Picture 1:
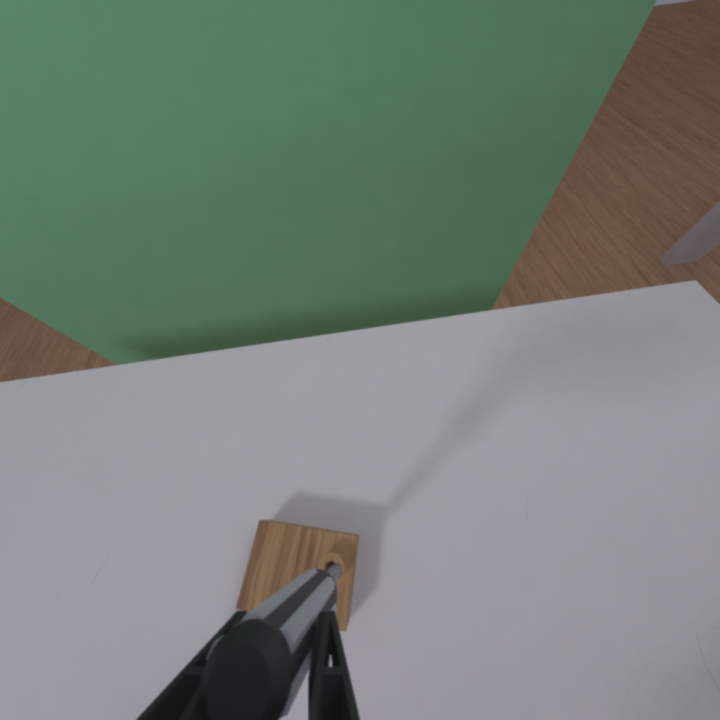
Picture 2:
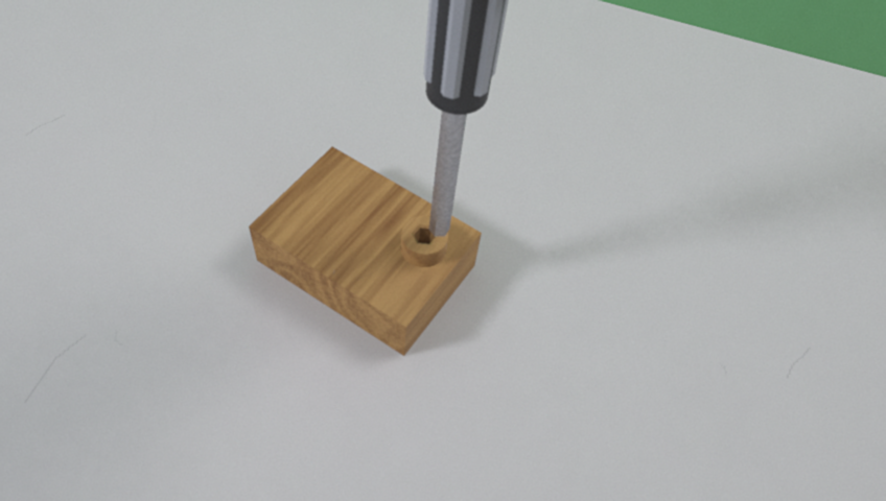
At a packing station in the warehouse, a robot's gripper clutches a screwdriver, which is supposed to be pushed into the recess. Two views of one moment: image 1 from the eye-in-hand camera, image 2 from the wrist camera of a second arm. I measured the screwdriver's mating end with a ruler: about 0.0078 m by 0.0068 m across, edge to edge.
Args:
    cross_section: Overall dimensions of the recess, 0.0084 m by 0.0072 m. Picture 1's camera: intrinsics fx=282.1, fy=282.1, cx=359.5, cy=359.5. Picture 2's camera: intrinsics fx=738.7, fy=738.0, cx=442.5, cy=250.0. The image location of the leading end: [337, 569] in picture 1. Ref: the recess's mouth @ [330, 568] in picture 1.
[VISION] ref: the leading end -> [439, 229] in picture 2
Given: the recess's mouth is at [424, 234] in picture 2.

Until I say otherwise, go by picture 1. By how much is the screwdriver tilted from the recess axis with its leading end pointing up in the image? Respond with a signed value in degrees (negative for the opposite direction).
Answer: 0
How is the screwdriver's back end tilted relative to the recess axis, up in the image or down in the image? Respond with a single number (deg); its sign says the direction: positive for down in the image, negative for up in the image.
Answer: 0
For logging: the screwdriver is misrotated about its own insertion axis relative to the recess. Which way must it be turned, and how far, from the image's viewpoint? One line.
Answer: clockwise 8 degrees
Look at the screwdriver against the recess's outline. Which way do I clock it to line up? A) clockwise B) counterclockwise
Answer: A
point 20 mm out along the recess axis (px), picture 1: [325, 573]
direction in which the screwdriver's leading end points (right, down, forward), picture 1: [0.06, 0.49, 0.87]
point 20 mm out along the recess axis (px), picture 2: [428, 202]
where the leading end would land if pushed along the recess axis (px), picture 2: [437, 239]
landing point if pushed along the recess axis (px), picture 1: [338, 568]
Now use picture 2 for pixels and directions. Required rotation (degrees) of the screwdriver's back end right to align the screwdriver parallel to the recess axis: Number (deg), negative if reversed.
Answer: 0
